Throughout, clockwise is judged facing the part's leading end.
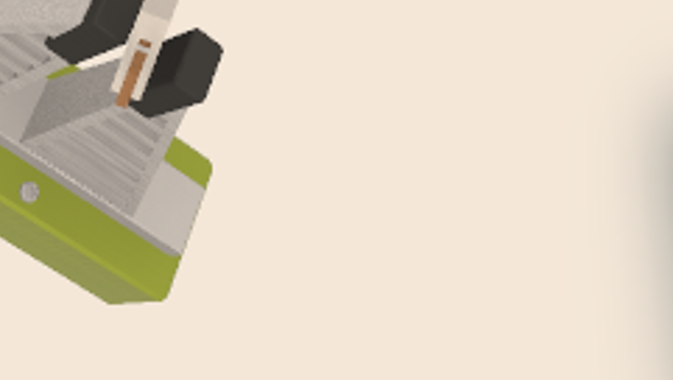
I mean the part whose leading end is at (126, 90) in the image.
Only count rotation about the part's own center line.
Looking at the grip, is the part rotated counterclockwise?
yes
